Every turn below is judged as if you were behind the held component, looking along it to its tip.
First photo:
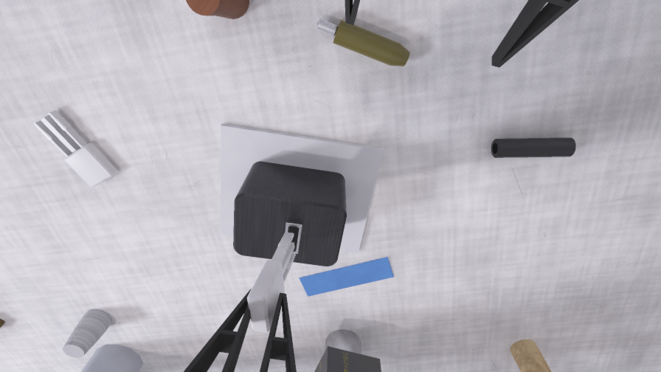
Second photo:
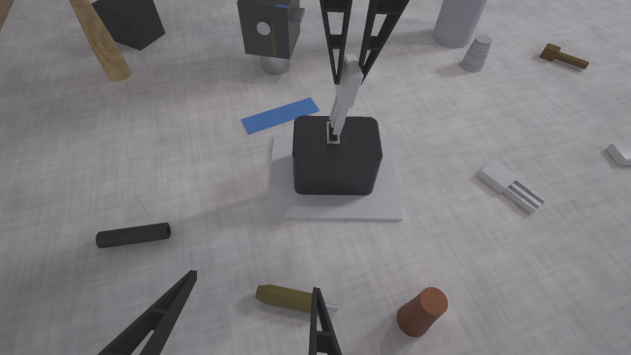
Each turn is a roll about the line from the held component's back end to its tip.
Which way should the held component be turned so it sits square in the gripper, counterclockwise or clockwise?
clockwise

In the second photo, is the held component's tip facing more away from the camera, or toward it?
away
